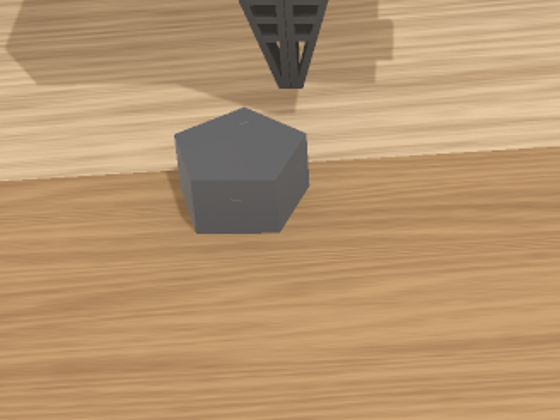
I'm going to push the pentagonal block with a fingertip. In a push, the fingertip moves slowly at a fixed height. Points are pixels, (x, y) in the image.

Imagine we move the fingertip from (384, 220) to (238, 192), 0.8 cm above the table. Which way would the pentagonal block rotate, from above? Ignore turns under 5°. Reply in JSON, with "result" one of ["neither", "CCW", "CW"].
{"result": "CW"}
